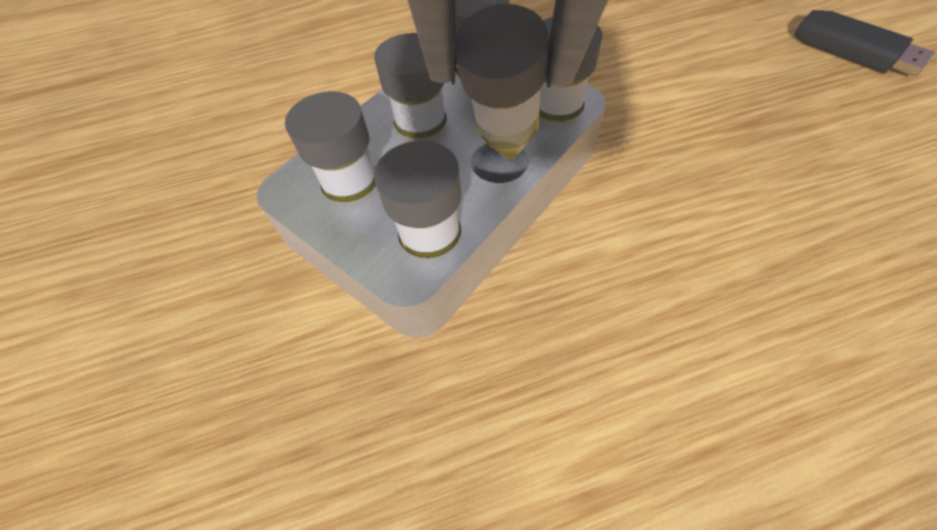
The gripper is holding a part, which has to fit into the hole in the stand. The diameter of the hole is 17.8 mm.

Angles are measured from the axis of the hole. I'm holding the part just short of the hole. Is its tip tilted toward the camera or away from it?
Away from the camera.
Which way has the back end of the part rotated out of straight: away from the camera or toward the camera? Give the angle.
Toward the camera, 13°
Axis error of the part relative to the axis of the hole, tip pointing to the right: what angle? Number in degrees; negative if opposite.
4
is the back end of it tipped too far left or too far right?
left
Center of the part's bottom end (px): (510, 153)
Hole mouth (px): (499, 161)
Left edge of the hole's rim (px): (470, 161)
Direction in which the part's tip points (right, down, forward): [0.14, 0.31, 0.94]
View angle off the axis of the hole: 45°
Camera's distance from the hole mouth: 13.9 cm
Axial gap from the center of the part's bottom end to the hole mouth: 3.2 mm
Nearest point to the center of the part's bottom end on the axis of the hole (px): (499, 153)
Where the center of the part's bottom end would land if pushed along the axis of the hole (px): (510, 160)
